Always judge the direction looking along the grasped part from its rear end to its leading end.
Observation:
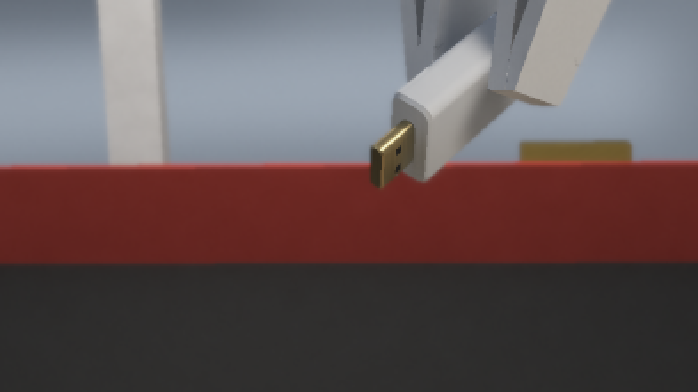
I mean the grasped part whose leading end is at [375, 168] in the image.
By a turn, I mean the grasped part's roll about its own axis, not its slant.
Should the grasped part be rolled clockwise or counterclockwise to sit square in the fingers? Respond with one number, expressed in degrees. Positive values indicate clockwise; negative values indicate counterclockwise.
31
